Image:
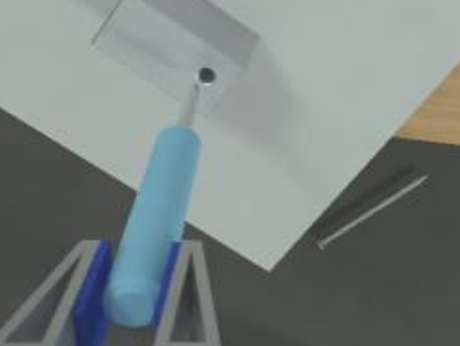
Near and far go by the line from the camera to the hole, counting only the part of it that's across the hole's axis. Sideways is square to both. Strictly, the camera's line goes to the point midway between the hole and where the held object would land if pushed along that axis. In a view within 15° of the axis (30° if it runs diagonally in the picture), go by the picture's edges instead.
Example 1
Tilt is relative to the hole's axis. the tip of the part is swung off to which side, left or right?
left

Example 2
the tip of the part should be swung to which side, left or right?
right

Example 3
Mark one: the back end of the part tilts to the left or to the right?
right

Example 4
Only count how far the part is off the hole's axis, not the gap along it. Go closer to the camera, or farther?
Closer.

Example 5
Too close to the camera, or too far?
Too far.

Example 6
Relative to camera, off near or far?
Far

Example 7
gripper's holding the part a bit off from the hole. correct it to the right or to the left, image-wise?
to the right

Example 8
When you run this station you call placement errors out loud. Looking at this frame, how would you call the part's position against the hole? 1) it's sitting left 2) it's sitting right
1

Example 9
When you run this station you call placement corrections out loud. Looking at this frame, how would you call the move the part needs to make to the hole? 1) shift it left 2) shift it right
2

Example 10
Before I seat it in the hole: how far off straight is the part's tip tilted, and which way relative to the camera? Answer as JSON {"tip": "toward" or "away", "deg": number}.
{"tip": "away", "deg": 6}

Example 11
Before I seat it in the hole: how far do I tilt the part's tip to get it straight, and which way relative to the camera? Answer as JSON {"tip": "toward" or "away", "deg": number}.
{"tip": "toward", "deg": 6}

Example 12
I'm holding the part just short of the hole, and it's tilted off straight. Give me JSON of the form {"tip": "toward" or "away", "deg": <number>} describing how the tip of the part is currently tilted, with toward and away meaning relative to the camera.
{"tip": "away", "deg": 6}
